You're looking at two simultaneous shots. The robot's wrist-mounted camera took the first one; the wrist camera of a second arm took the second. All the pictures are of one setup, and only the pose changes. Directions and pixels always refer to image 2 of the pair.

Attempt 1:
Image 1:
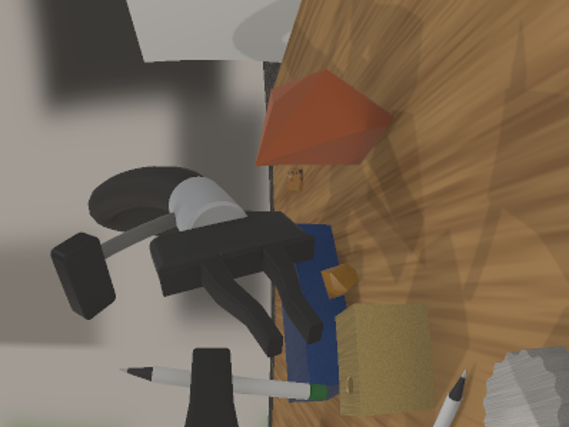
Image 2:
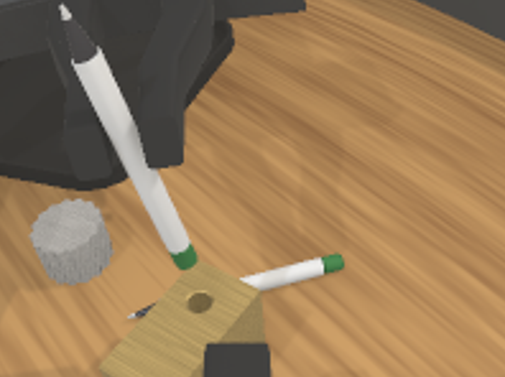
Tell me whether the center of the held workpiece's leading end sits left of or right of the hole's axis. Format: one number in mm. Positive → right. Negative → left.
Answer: -1.0
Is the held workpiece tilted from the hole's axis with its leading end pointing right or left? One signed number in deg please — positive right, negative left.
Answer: 9
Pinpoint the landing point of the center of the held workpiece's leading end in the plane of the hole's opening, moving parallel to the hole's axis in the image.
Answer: (193, 290)

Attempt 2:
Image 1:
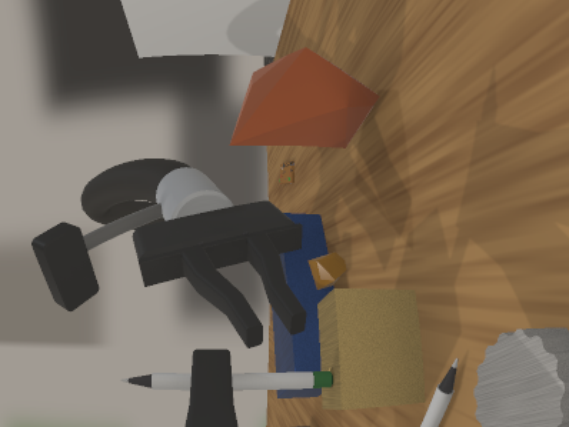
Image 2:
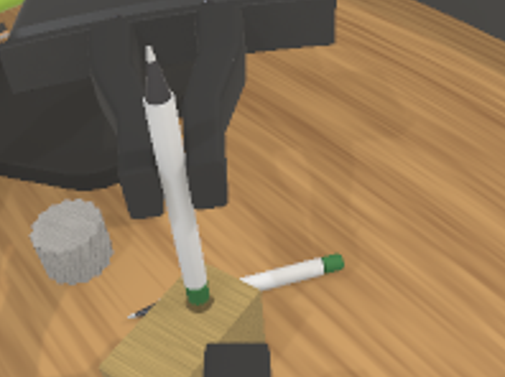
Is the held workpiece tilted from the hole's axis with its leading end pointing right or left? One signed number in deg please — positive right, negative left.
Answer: 0
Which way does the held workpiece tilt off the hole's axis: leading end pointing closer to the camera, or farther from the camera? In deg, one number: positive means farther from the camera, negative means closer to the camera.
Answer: 0
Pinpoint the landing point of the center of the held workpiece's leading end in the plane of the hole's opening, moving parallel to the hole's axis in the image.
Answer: (199, 298)

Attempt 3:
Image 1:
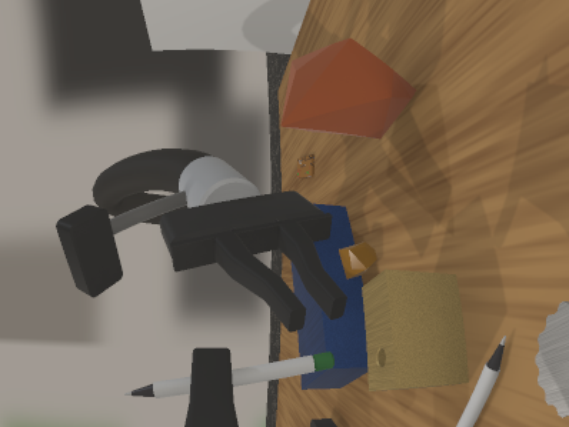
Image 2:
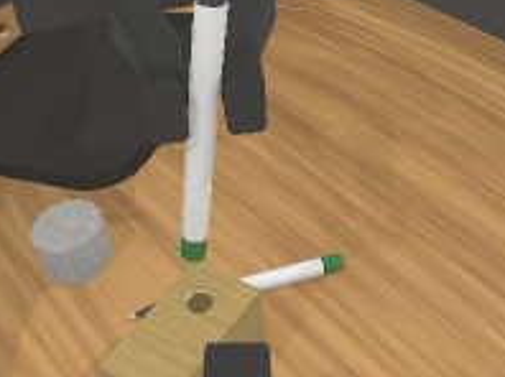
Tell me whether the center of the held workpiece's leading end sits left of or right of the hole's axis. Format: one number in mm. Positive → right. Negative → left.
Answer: 1.1
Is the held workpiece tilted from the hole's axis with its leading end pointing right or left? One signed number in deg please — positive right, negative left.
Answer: -11
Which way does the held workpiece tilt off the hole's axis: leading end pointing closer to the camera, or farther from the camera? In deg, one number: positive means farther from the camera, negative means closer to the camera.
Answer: -3
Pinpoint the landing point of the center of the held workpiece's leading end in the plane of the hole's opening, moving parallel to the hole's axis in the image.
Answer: (203, 303)

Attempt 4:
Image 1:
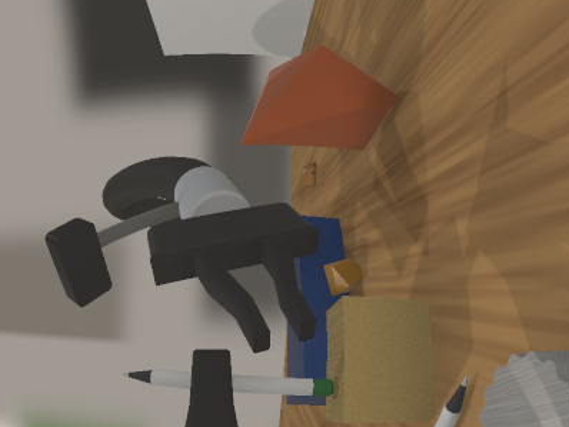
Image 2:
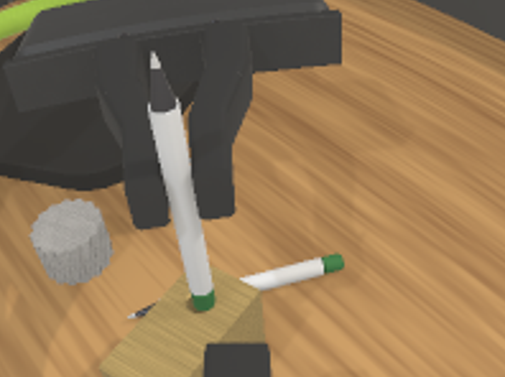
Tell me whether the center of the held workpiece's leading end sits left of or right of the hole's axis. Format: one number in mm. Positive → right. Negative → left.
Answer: 1.6
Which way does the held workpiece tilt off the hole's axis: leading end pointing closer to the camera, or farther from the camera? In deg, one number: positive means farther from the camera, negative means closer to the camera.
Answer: 1
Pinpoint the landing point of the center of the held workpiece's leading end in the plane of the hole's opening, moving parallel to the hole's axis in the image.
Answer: (205, 305)
